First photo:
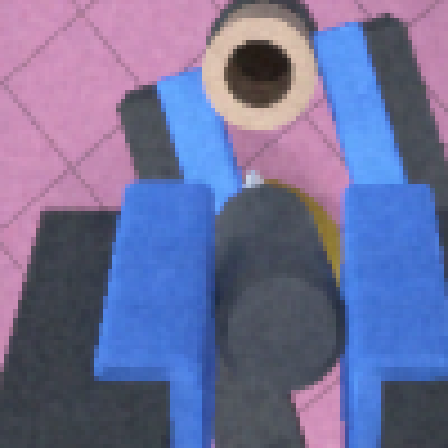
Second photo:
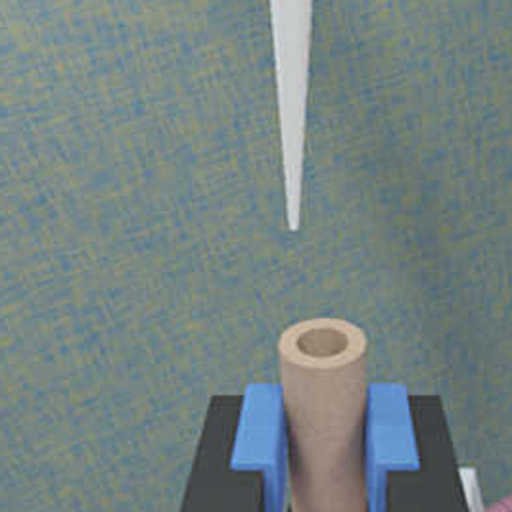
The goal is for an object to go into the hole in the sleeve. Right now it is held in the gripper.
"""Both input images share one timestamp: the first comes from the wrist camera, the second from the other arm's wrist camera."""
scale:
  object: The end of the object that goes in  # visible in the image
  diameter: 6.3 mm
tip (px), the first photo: (252, 176)
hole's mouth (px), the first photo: (259, 73)
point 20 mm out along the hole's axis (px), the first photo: (256, 87)
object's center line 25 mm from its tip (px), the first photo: (259, 208)
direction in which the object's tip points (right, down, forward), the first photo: [-0.08, -0.09, 0.99]
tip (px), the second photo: (293, 227)
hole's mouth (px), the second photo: (322, 342)
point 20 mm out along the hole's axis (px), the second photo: (318, 239)
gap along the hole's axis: 26.9 mm
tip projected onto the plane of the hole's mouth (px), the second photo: (302, 375)
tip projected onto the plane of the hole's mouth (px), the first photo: (256, 148)
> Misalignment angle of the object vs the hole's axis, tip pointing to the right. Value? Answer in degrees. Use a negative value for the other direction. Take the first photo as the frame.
-3
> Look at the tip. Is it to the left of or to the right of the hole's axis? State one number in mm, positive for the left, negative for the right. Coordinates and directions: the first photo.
0.4
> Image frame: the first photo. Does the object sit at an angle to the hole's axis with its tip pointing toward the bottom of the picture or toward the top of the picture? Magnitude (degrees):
0 deg
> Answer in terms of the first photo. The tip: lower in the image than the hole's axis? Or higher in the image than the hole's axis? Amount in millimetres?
9.9 mm lower
